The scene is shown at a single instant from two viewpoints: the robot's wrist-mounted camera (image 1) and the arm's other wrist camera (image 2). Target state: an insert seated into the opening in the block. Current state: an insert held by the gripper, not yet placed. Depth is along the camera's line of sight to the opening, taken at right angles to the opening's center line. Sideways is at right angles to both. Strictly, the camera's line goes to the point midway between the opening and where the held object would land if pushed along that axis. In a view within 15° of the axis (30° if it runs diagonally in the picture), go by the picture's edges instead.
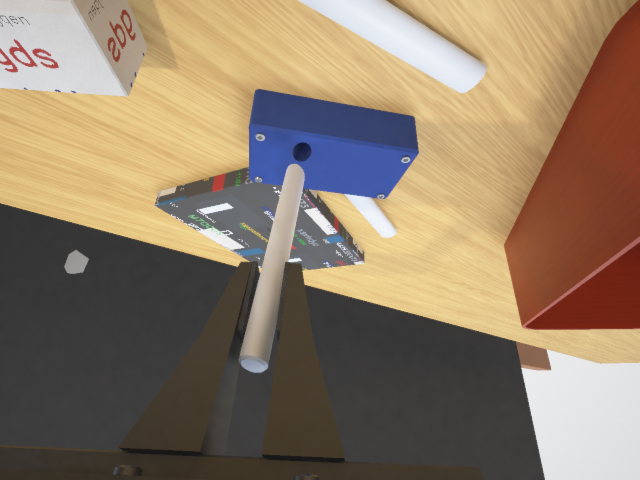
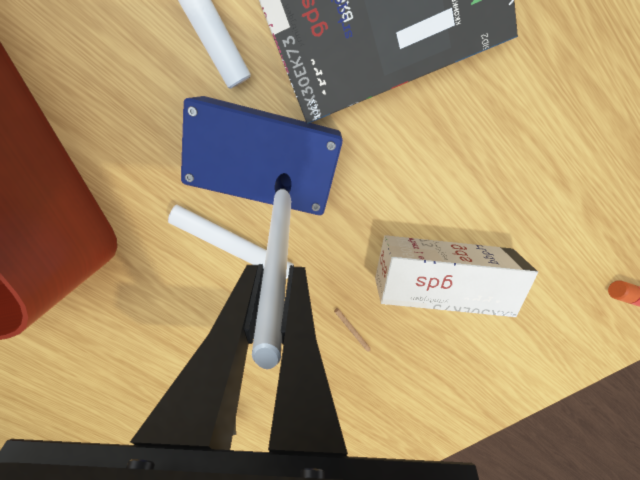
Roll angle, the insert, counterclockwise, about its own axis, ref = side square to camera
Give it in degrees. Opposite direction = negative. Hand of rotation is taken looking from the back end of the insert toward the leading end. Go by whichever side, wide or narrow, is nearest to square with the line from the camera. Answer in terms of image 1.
12
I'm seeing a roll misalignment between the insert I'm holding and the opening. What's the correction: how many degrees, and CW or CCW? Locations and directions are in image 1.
11° CW
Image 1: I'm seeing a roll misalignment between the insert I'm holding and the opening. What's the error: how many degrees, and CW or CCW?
11° CCW
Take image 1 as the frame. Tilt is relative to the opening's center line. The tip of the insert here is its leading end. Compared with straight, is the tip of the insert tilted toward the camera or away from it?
The tip is tilted 13° away from the camera.
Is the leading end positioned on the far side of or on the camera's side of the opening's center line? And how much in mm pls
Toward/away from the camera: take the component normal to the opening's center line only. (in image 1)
camera's side, 3 mm
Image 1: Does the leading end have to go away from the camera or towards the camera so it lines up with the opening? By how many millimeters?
away, 3 mm
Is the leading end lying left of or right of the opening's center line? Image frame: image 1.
left
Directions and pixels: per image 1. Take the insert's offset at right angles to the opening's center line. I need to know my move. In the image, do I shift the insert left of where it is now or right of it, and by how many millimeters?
Right of it, 2 mm
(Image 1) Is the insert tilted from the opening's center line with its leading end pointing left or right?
right
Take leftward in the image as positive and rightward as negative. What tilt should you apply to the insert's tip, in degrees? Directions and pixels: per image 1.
5°
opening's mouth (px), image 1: [301, 152]
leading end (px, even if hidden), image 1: [295, 174]
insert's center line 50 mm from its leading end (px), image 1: [275, 264]
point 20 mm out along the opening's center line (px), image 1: [299, 186]
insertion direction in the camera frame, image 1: [0.04, -0.90, 0.43]
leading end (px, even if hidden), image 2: [282, 200]
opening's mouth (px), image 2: [283, 186]
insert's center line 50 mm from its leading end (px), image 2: [275, 271]
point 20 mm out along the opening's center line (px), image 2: [277, 198]
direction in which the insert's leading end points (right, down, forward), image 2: [-0.03, -0.65, 0.76]
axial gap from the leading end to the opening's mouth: 15 mm
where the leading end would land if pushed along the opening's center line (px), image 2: [286, 191]
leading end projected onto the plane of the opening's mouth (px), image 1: [297, 148]
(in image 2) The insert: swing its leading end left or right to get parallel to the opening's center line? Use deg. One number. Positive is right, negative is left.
9
